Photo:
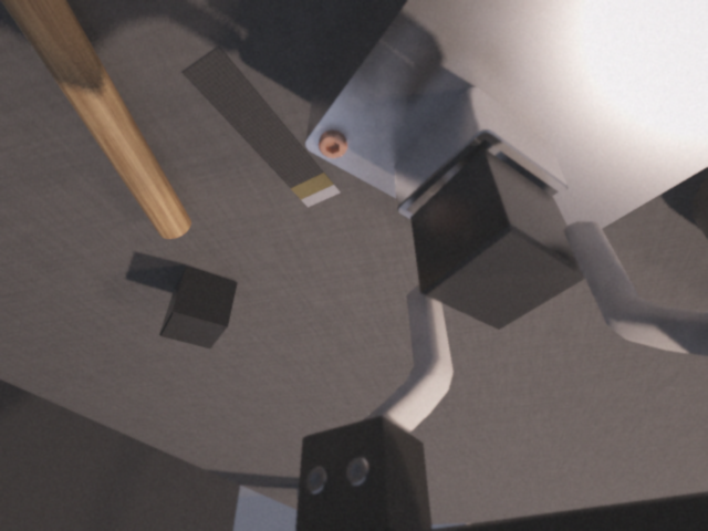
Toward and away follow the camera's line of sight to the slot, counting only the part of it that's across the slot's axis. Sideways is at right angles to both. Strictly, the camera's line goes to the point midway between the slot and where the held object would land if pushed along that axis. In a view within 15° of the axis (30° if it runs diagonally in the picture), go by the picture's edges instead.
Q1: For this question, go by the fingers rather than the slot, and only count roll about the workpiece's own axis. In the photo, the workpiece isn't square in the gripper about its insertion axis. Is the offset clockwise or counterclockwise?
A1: Counterclockwise

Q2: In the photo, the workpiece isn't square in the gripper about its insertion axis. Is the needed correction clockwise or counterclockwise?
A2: Clockwise

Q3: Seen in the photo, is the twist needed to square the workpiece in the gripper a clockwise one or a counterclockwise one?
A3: It's a clockwise twist.

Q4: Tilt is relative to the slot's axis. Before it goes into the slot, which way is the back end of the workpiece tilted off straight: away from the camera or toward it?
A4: The back end is tilted 3° toward the camera.

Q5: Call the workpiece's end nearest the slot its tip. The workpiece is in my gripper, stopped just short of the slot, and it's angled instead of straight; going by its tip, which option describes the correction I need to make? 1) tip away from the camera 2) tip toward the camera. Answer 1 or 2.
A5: 2

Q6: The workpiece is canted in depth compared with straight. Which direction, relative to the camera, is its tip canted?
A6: Away from the camera

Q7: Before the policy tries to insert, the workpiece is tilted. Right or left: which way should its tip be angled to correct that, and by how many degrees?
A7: Right, 2 degrees

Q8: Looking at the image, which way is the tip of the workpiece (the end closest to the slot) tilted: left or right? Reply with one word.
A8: left
